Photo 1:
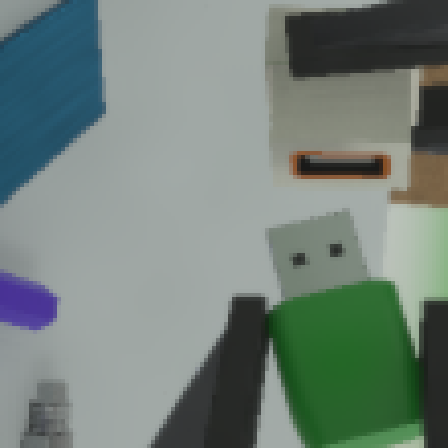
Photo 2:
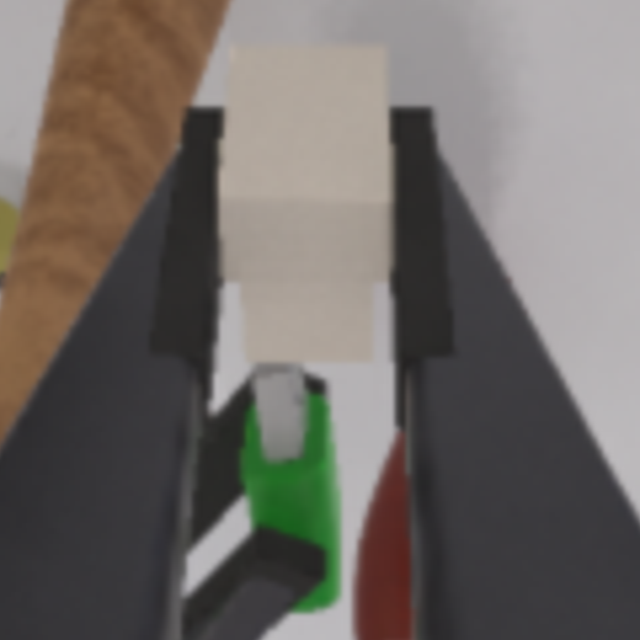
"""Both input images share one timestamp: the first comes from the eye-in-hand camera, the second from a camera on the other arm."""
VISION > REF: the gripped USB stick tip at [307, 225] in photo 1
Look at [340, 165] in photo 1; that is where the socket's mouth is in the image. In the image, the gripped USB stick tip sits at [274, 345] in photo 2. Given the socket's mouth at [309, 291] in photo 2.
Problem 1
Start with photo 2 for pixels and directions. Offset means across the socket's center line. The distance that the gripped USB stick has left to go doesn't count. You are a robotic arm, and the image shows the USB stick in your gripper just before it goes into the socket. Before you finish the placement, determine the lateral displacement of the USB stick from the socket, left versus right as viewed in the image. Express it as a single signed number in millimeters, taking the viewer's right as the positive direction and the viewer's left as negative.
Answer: -4 mm
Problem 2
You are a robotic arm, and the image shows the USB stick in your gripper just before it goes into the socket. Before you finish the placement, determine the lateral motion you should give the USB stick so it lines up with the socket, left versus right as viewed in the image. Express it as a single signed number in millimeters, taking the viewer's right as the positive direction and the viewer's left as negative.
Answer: +4 mm
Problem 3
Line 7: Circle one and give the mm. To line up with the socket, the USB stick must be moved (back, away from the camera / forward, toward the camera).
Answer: Forward, toward the camera, 4 mm
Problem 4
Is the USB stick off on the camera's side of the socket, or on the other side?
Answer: the other side
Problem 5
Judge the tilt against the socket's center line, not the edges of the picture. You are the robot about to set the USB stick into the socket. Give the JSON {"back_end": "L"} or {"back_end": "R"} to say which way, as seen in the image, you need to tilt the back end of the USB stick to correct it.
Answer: {"back_end": "L"}
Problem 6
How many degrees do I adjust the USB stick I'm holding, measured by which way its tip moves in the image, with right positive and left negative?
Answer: 5°
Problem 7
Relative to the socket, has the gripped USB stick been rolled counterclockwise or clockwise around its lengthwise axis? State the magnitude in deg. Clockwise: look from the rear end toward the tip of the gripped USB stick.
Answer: 0 deg
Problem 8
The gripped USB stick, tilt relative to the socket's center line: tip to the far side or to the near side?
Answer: Far side
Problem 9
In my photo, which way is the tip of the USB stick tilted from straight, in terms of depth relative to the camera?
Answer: Away from the camera
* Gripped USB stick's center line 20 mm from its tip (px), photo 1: [344, 355]
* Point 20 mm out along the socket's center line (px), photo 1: [336, 285]
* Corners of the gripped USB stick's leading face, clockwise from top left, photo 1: [265, 228], [349, 208], [349, 222], [267, 241]
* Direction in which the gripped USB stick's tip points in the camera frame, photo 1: [-0.27, -0.89, 0.37]
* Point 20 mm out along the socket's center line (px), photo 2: [312, 413]
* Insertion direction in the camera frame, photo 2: [0.00, -0.79, -0.61]
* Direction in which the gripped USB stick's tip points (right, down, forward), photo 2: [-0.10, -0.93, -0.36]
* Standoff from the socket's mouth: 13 mm
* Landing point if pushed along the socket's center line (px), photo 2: [271, 264]
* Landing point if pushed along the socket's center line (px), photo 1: [311, 149]
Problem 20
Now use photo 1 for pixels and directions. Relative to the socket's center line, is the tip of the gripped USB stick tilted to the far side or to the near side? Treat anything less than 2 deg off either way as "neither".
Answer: Near side
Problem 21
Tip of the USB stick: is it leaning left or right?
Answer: Left.
